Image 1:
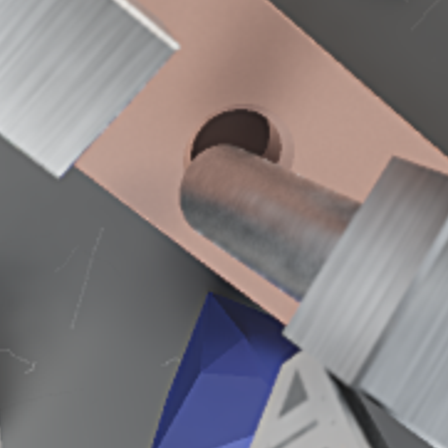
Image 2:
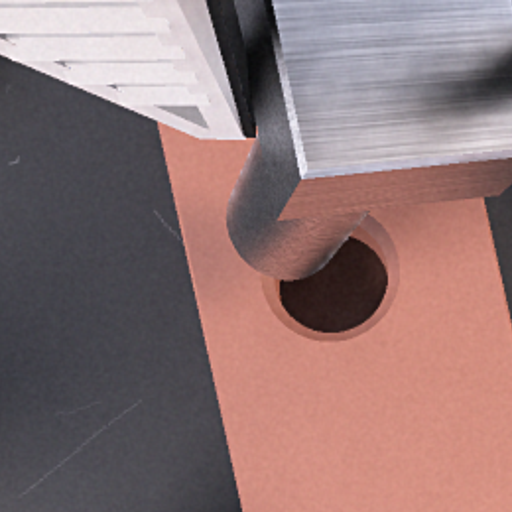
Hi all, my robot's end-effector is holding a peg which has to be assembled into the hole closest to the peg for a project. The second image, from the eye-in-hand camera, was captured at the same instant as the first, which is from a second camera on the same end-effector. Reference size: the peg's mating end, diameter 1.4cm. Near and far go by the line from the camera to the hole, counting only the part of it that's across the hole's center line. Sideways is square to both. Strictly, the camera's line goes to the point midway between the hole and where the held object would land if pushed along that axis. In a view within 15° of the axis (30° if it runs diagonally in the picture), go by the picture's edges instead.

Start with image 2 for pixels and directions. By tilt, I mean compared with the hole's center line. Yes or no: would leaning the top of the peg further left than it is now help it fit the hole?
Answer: yes
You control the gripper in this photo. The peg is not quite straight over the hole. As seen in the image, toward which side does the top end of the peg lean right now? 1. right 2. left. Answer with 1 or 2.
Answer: 1
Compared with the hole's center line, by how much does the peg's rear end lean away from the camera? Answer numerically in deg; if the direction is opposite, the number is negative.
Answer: -6
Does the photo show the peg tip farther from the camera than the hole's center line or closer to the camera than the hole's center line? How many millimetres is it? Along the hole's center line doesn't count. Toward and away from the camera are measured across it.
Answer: farther, 4.5 mm
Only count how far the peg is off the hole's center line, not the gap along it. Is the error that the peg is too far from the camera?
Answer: Yes
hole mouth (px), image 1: (239, 156)
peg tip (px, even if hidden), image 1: (213, 187)
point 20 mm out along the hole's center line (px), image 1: (283, 224)
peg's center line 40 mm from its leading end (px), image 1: (416, 301)
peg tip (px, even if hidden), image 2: (280, 228)
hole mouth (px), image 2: (330, 272)
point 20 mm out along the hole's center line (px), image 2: (315, 216)
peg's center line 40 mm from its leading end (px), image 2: (372, 78)
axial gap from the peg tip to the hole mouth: 7.9 mm
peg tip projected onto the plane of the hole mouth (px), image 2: (287, 249)
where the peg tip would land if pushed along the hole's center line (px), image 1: (200, 162)
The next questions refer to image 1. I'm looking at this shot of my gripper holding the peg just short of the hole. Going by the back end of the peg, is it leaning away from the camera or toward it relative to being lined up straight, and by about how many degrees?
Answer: Toward the camera, 2°
